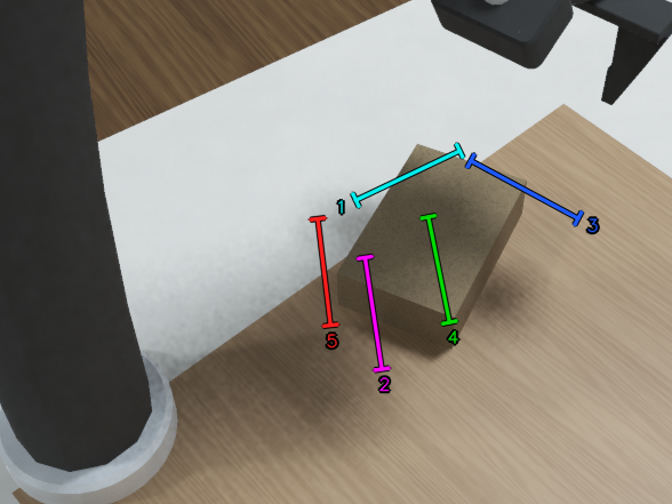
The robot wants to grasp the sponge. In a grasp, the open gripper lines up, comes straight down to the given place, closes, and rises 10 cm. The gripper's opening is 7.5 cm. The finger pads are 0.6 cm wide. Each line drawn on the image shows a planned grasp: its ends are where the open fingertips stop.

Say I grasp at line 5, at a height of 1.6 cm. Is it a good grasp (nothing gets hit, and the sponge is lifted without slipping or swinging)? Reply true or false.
false
